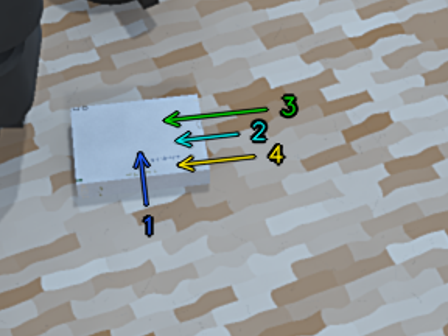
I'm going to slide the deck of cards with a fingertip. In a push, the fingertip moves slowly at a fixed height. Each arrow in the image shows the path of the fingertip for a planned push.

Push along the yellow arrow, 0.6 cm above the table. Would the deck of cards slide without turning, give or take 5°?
No.
